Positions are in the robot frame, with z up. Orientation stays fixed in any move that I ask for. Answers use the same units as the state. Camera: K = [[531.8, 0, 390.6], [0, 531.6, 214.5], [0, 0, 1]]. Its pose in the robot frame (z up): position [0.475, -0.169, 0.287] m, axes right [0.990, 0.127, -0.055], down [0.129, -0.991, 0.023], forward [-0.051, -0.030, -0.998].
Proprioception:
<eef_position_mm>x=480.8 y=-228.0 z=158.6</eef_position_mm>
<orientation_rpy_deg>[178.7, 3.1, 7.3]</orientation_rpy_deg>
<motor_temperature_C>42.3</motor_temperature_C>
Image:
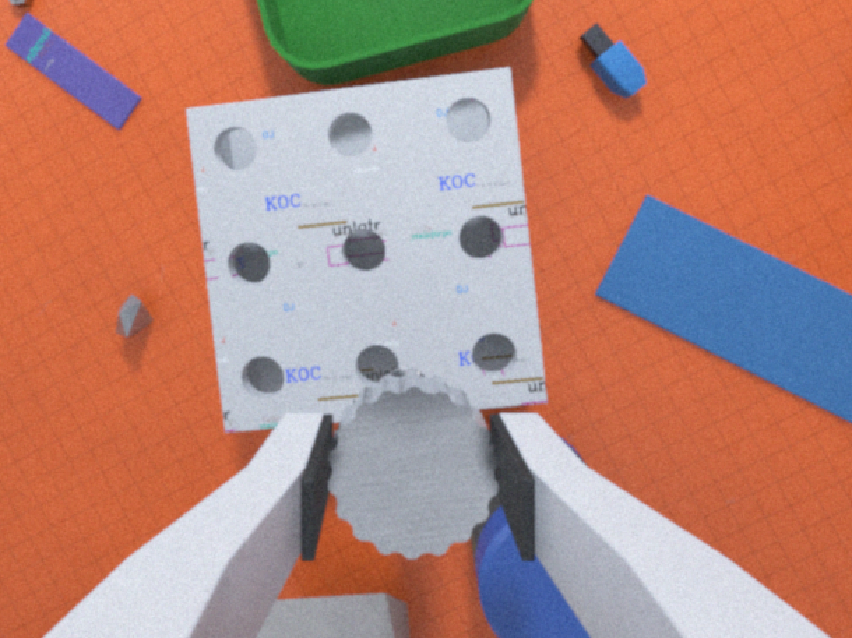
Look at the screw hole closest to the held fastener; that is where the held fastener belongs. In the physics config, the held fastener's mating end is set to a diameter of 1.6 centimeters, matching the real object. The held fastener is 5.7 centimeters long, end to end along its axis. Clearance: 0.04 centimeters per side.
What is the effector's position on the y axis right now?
-228.0
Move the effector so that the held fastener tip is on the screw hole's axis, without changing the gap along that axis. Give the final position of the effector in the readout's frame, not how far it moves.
x=469.3 y=-230.2 z=158.6
